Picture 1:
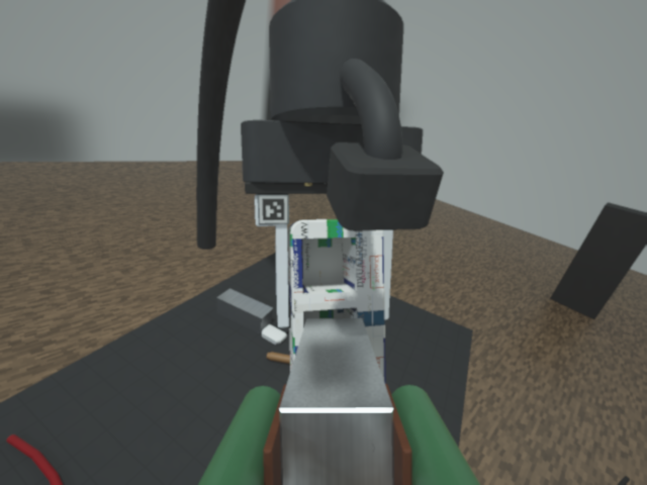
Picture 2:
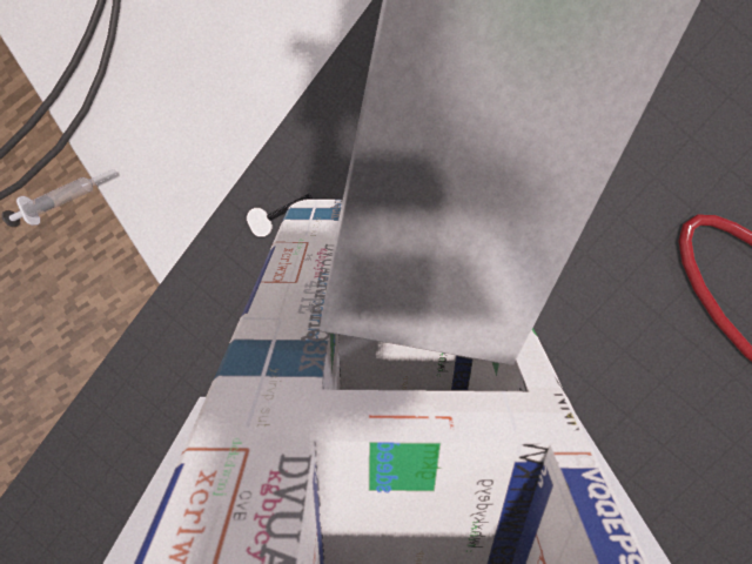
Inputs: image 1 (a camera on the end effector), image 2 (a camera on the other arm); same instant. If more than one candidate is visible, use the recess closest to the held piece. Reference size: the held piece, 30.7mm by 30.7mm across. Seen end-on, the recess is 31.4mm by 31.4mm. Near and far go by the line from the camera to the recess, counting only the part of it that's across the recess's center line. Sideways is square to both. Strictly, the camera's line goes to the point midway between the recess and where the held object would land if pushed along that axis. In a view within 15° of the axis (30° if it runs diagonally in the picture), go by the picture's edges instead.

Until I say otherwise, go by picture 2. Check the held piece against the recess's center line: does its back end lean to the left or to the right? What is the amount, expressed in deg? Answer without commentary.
Right, 11.9°

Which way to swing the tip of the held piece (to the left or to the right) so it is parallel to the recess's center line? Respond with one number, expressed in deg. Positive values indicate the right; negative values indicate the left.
11.9

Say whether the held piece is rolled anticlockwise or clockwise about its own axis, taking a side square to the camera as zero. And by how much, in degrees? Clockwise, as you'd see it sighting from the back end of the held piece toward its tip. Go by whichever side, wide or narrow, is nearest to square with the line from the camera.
Anticlockwise, 13.4°

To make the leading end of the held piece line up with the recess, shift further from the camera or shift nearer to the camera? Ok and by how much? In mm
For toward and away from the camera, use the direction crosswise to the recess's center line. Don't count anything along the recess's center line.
Nearer, 3.6 mm

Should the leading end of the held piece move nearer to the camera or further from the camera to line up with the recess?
Nearer

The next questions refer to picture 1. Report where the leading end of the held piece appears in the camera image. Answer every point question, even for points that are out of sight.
(334, 345)

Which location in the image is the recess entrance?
(331, 336)

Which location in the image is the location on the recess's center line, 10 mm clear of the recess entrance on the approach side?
(334, 342)

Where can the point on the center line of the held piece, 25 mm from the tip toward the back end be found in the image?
(335, 365)

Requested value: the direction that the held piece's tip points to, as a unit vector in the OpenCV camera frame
[0.03, -0.03, 1.00]

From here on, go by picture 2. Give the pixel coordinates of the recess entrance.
(417, 327)

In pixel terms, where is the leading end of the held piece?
(410, 295)

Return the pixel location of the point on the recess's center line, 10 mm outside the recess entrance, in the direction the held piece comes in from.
(420, 280)

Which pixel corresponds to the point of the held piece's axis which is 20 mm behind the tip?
(443, 194)

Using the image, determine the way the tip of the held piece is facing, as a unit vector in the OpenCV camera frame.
[-0.22, 0.83, 0.51]

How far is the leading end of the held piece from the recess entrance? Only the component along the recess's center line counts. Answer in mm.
4.4 mm

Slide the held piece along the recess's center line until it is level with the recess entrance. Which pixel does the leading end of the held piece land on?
(409, 315)

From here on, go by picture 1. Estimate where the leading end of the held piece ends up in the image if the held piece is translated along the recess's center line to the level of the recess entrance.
(333, 342)
